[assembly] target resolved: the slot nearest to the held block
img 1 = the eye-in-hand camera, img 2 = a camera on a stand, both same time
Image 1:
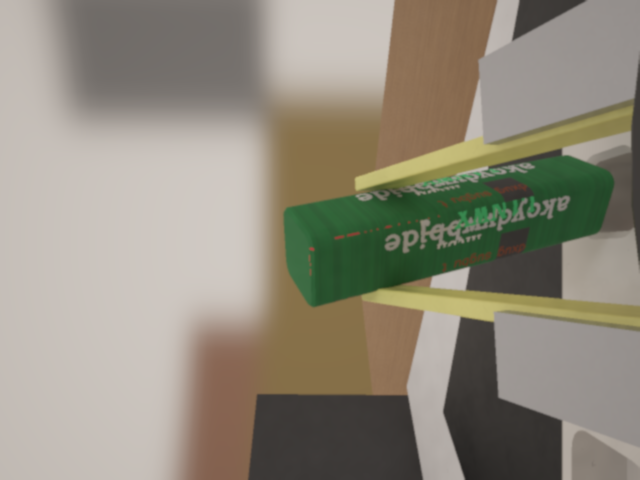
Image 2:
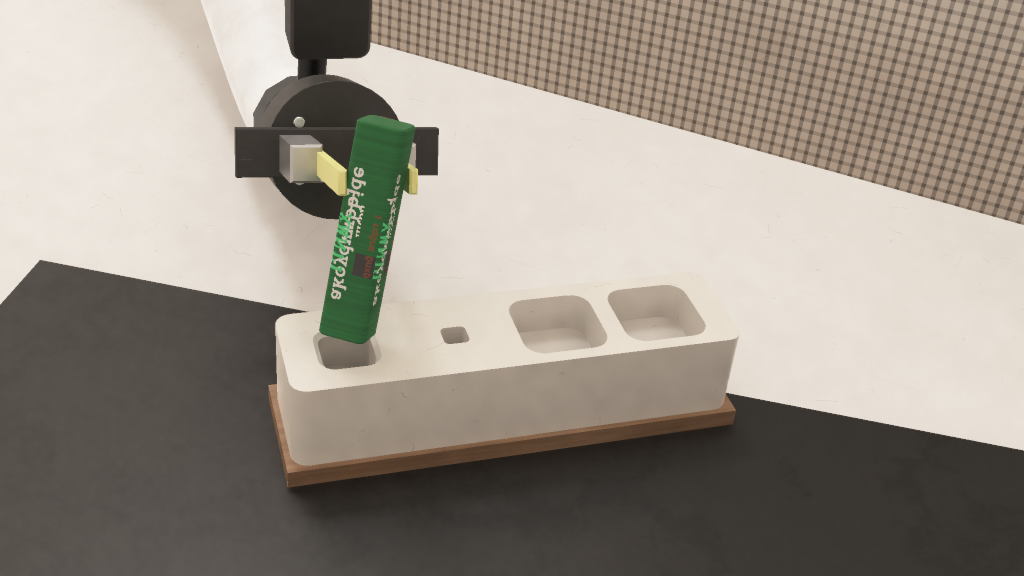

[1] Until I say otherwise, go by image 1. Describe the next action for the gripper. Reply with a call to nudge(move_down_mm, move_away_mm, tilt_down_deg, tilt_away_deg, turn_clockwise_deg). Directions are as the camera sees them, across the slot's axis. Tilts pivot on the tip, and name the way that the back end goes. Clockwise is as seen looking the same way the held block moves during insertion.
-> nudge(0.0, -0.3, -10, 18, -31)
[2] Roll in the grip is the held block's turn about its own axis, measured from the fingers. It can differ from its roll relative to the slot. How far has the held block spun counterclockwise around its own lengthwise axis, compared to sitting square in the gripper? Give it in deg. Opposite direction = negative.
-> -29
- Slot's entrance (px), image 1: (606, 194)
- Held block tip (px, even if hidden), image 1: (580, 194)
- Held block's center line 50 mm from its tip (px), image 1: (431, 227)
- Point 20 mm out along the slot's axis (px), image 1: (537, 193)
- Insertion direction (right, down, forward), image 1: [1.00, 0.01, 0.02]
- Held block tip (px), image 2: (347, 333)
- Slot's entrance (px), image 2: (347, 347)
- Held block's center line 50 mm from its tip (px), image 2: (369, 213)
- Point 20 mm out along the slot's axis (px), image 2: (347, 308)
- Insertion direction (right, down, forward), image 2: [-0.08, 0.81, 0.59]
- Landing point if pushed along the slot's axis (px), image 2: (347, 347)
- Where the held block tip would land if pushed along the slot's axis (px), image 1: (606, 194)
